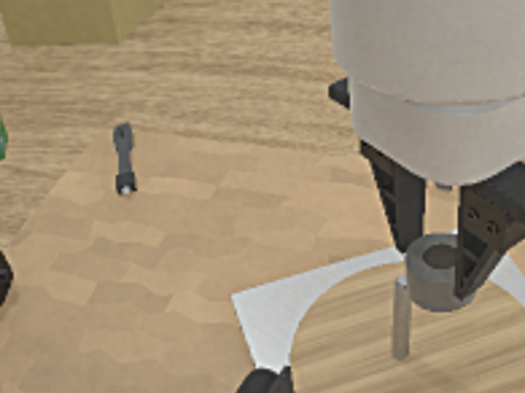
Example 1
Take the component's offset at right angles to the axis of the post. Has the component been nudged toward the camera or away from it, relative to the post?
Toward it
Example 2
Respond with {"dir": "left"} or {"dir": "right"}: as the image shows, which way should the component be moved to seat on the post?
{"dir": "left"}
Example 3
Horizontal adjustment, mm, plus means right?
-15.1 mm
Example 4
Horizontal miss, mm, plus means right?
15.1 mm
